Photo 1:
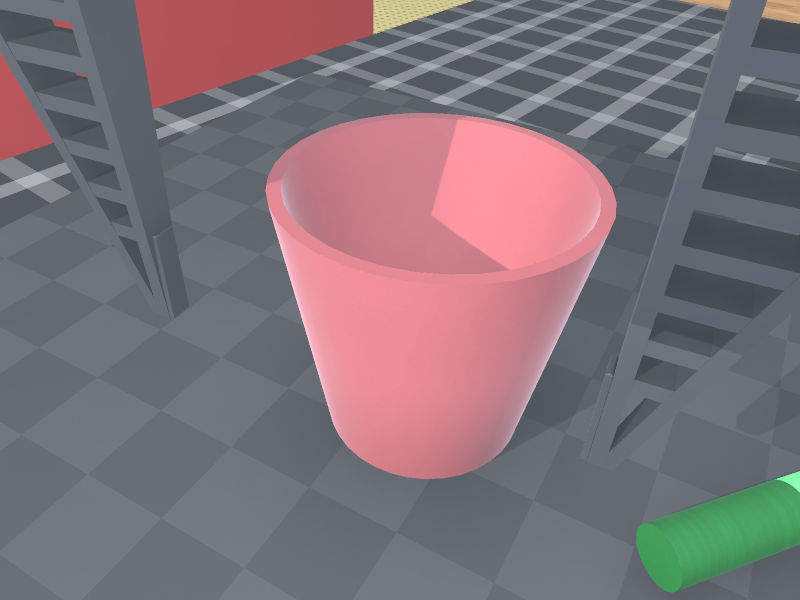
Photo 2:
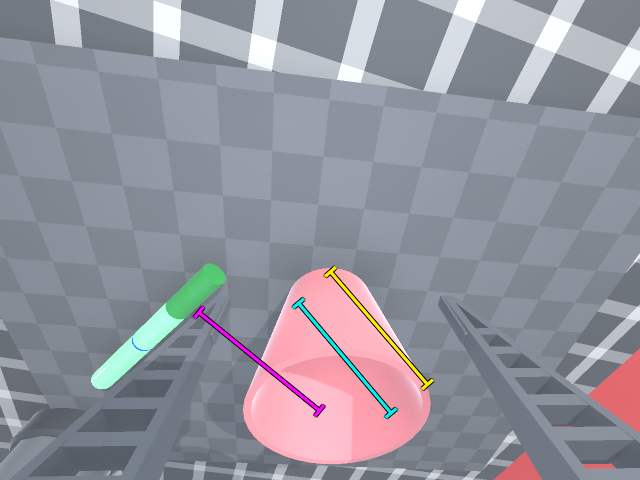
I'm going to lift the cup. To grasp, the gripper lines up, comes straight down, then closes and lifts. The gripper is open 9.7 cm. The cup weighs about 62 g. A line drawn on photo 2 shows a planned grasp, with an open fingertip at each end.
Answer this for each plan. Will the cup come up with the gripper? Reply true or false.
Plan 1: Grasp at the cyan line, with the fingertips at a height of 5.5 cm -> true
